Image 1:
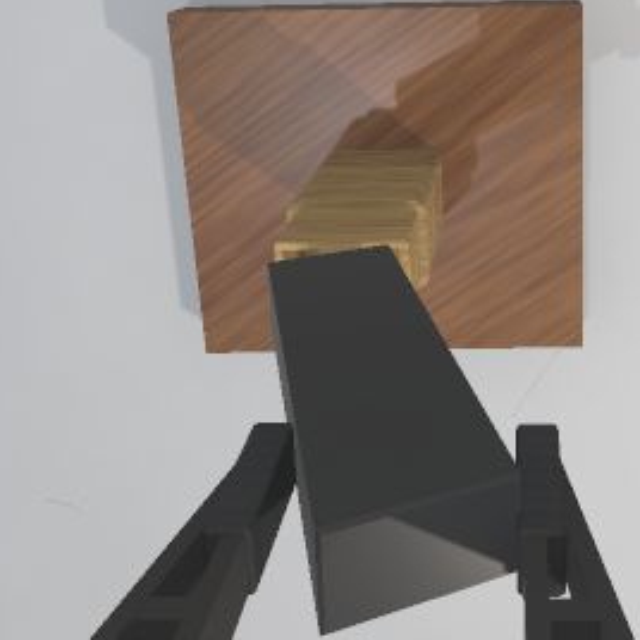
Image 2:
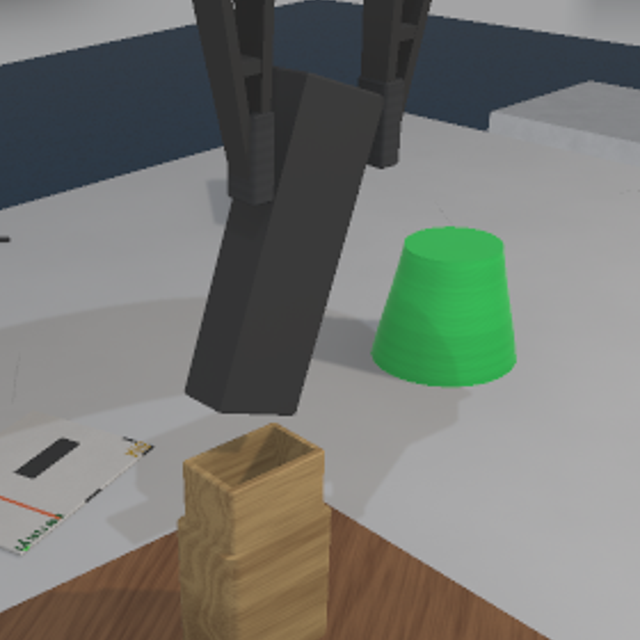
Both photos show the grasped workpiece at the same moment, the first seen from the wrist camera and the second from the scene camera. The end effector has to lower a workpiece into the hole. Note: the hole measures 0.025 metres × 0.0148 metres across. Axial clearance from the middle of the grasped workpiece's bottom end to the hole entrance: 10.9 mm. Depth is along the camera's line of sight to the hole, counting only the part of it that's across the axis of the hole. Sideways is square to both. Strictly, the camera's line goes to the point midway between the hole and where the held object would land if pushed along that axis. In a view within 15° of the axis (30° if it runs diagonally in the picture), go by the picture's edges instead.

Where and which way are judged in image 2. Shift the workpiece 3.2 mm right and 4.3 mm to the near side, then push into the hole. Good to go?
No. Swing the workpiece's rear end 15° left and 16° to the near side, pivoting on its leading end. Then make that move, and push it straight in.
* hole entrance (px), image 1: [342, 281]
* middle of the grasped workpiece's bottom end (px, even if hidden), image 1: [330, 283]
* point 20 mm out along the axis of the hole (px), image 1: [319, 332]
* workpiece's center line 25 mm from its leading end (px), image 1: [352, 345]
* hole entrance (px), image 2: [253, 455]
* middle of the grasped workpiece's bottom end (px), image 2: [239, 405]
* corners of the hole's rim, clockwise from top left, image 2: [191, 461], [273, 426], [315, 449], [232, 487]
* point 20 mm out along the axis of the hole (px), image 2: [253, 378]
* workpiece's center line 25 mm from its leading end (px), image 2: [268, 299]
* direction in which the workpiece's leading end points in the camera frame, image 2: [-0.23, 0.92, 0.32]
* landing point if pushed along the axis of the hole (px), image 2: [240, 446]
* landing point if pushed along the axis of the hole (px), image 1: [342, 258]
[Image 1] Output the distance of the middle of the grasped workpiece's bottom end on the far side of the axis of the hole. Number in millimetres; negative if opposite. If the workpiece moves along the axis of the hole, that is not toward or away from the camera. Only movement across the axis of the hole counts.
-4.9
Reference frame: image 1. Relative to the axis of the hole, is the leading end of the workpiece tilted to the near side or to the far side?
far side
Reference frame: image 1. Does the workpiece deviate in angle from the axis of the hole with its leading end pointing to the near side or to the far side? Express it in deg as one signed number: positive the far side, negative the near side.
12
